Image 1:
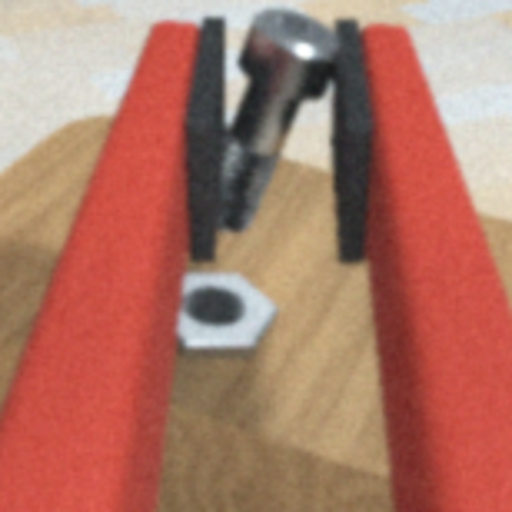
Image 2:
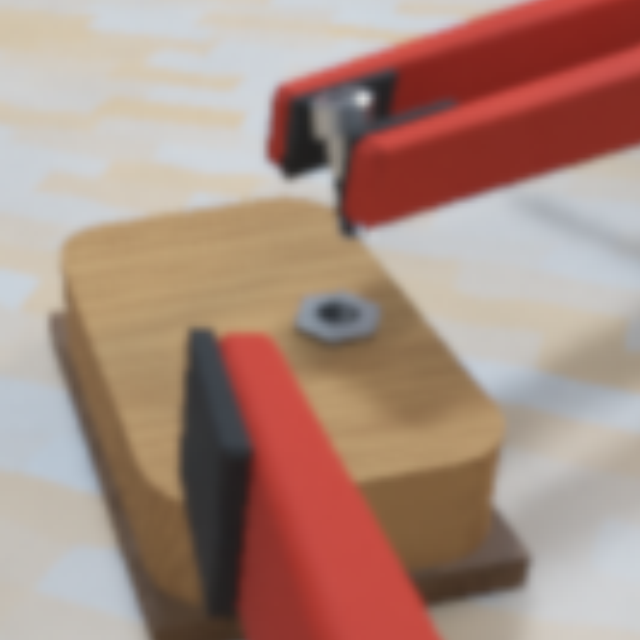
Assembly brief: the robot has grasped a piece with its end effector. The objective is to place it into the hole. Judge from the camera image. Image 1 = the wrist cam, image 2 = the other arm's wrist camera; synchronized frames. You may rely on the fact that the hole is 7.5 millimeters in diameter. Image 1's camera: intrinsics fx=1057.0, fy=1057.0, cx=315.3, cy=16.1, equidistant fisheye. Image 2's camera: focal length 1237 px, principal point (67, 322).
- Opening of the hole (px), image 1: (214, 306)
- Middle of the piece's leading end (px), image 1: (223, 217)
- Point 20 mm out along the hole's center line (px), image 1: (230, 153)
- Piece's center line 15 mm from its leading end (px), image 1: (273, 96)
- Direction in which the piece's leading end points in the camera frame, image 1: [-0.36, 0.87, 0.34]
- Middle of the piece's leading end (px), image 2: (356, 233)
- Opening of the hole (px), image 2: (337, 312)
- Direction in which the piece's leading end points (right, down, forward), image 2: [0.19, 0.91, 0.36]
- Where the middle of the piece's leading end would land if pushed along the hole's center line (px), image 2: (351, 306)
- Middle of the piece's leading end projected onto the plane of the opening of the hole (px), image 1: (212, 322)

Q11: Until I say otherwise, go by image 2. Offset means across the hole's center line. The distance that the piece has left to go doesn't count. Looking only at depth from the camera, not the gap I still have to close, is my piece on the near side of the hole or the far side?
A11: It's on the far side.

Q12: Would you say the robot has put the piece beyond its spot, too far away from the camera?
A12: Yes

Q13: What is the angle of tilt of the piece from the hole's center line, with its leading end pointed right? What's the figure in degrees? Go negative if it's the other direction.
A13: 9.2

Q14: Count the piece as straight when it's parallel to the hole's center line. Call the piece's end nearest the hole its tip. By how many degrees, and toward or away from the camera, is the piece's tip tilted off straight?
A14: 9.8 degrees, toward the camera.

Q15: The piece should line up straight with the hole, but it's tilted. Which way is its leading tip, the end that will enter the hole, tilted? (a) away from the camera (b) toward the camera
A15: b

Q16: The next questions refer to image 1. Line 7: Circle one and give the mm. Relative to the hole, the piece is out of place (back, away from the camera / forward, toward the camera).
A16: Forward, toward the camera, 3.1 mm

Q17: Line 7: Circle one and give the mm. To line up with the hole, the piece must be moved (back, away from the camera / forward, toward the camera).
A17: Back, away from the camera, 3.1 mm

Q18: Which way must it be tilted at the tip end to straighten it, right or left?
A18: right

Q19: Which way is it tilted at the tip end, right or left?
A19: left
